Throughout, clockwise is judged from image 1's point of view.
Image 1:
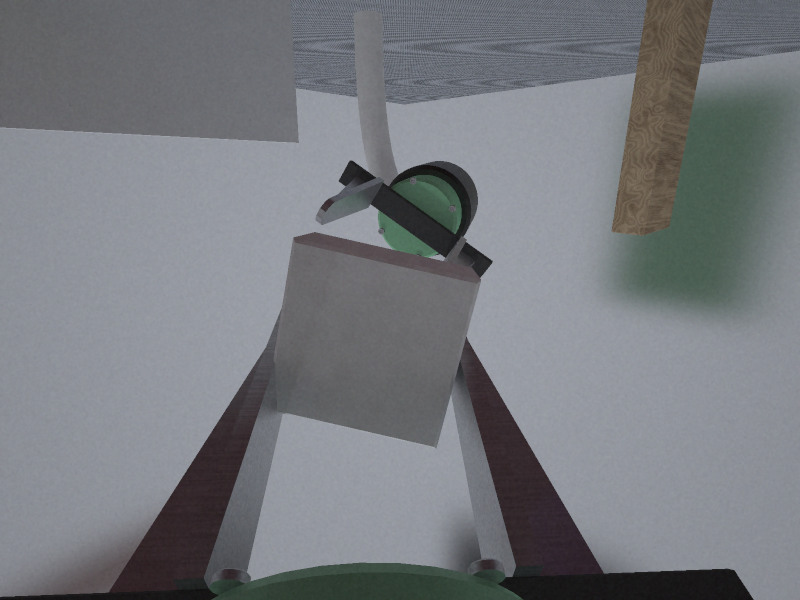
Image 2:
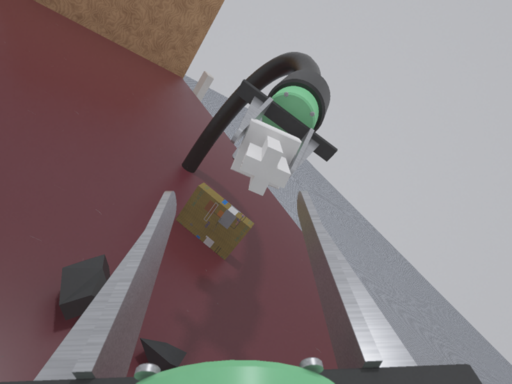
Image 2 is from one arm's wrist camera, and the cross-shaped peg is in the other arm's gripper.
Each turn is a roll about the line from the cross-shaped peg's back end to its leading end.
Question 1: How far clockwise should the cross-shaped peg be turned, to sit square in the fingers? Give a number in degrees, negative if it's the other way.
-12
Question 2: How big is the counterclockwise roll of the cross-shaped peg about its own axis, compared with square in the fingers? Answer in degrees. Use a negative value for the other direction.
-12
